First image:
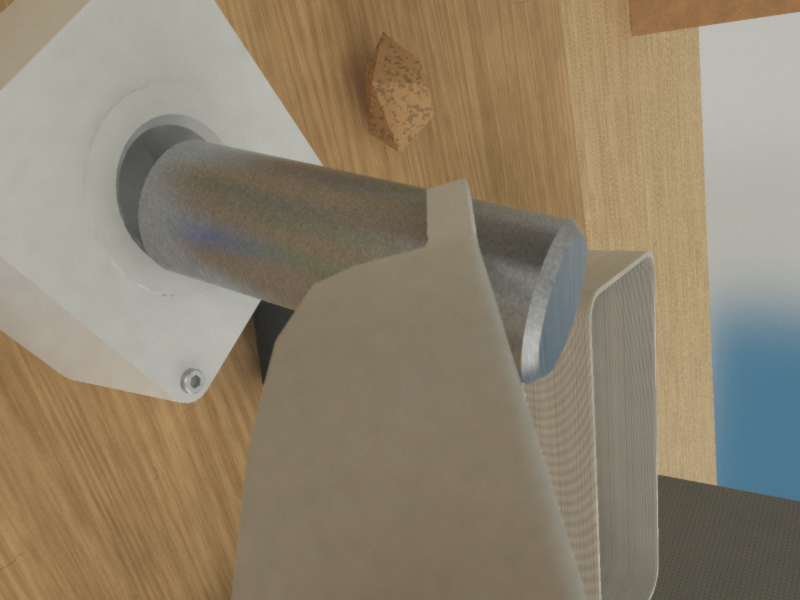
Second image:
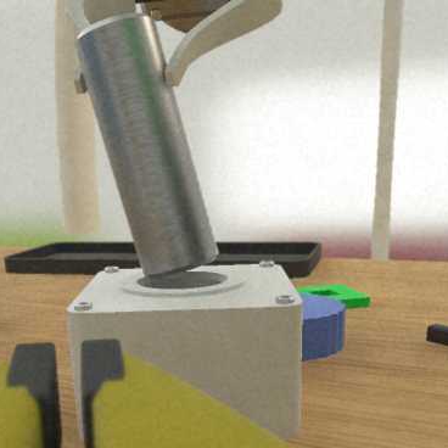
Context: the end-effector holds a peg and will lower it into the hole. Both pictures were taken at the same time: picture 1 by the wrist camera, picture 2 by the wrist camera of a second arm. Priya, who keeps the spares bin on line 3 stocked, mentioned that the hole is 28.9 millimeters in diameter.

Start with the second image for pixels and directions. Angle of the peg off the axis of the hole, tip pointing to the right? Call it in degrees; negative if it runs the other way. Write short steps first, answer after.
Tip at (182, 268)
50 mm back along its center line: (141, 128)
If it were straight, that would be at (176, 121)
The difference has a component of 35.2 px to the left
At about 2.94 px/mm, that's 35.2 / 2.94 = 12.0 mm
Its tail end leans asin(12.0 / 50) = 14° that way, so its tip points to the right
Answer: 14
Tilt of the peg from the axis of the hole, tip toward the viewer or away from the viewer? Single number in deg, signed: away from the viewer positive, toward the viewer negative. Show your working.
If it were straight, the peg would be seen about 80° from end-on
It's seen about 85° from end-on
Its tail end leans 85 - 80 = 5° away from the viewer, so its tip points toward the viewer
Answer: -5
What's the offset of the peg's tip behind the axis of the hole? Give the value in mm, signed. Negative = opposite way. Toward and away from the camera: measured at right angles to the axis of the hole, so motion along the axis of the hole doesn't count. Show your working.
The second image: tip at (182, 268), hole at (182, 279)
The first image: tip at (182, 205), hole at (183, 192)
Let g be the gap along the axis, d the offset away from the second image's camera, and s the offset to the right in the second image
s ≈ 0.3 mm
In the second image it looks 3.9 mm out along the axis: 0.98 g + 0.19 d = 3.9
In the first image it looks 2.7 mm across the axis (down is positive): 0.72 d - 0.7 s = 2.7
Solving: g = 3.2 mm, d = 4.0 mm
Answer: 4.0
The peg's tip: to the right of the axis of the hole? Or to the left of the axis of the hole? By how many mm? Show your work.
Tip at (182, 268), hole at (182, 279)
Gap along the axis ≈ 3.2 mm
Pushed straight in, it lands at (182, 277)
Its miss has a component of 0.7 px to the right
Scale that way ≈ 2.78 px/mm
Offset = 0.7 / 2.78 = 0.3 mm
Answer: 0.3 mm right
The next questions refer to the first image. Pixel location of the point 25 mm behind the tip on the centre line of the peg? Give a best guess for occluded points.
(278, 230)
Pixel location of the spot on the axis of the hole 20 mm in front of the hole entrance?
(249, 189)
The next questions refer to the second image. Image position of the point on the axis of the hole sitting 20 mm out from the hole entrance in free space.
(179, 222)
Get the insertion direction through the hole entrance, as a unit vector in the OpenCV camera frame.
[0.05, 0.95, 0.32]
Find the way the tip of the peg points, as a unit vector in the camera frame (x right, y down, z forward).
[0.28, 0.93, 0.23]
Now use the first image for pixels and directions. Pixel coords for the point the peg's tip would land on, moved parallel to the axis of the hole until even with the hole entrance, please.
(173, 205)
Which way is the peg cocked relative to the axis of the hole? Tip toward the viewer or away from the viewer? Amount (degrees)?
7° toward
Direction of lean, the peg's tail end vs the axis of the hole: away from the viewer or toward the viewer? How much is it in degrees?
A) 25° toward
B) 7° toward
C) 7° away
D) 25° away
C
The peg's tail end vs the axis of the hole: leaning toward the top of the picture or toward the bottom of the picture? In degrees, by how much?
13° down
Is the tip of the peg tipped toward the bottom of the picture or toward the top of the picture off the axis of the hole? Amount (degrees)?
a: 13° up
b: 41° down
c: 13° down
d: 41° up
a
